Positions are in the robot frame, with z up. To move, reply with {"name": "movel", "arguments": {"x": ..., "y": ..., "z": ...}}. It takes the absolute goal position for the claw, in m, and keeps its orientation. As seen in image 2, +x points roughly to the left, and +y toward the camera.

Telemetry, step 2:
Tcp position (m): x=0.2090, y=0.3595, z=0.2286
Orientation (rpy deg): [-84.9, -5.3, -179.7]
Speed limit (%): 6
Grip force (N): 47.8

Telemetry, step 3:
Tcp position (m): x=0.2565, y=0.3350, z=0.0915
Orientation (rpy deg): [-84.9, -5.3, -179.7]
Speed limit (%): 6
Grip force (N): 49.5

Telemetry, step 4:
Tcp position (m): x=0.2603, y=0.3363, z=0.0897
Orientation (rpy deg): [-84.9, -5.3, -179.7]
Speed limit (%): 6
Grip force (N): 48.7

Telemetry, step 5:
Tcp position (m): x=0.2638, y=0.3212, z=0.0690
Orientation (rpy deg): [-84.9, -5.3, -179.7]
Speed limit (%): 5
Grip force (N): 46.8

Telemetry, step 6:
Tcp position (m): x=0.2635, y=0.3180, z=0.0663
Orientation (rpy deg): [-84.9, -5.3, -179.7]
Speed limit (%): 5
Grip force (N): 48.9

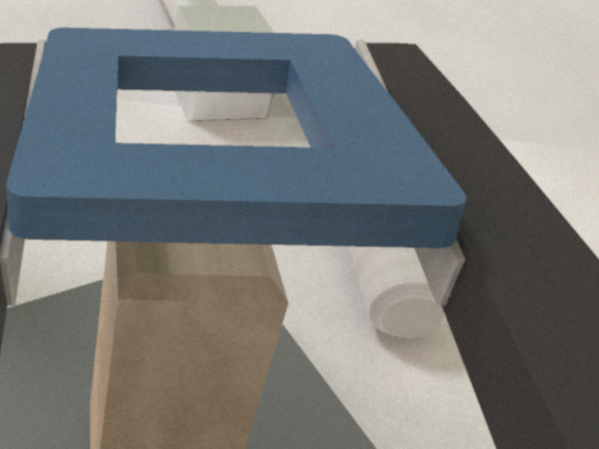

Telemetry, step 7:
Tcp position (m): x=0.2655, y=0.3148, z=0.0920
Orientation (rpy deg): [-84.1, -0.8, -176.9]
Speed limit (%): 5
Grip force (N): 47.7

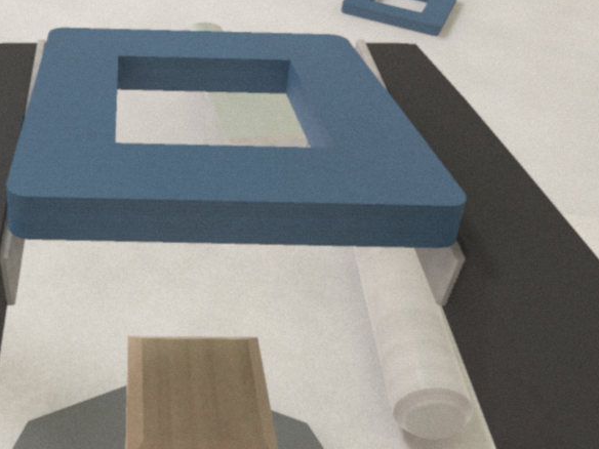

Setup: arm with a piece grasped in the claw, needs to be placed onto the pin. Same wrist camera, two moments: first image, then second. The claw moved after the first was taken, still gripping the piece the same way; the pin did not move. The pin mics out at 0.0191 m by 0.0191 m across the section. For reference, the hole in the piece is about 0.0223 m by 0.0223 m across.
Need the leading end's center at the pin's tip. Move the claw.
{"name": "movel", "arguments": {"x": 0.2649, "y": 0.3224, "z": 0.0559}}

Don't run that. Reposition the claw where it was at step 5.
{"name": "movel", "arguments": {"x": 0.2638, "y": 0.3212, "z": 0.0690}}
